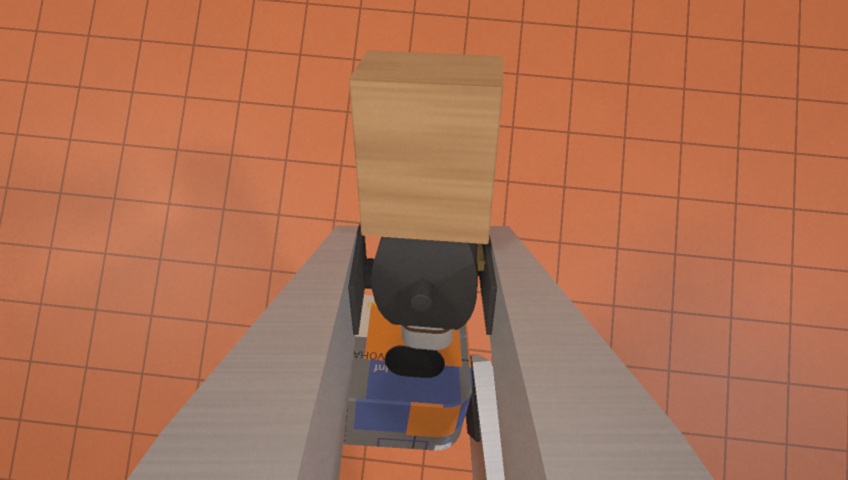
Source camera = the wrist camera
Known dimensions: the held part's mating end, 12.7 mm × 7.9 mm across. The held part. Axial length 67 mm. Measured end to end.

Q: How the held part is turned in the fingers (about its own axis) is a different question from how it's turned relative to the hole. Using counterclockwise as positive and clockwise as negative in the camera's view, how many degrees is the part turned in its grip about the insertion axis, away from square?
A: -6°
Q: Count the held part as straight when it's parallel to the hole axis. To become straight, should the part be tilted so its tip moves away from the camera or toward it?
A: It should be tilted so its tip moves toward the camera.
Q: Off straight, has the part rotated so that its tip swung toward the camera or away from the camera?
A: Away from the camera
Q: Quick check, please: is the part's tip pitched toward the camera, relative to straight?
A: No
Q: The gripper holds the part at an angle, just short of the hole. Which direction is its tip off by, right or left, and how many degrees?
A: Right, 7 degrees
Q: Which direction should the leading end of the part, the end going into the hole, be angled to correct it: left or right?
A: left
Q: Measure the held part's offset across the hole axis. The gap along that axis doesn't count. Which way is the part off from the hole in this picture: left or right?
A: right
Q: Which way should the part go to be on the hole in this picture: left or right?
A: left
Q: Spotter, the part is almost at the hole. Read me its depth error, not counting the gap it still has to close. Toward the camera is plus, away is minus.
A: -4 mm
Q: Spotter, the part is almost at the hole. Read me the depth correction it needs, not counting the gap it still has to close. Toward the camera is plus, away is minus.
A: +4 mm
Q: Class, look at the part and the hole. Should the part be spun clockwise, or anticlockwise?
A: anticlockwise
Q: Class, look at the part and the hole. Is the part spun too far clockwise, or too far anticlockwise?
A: clockwise
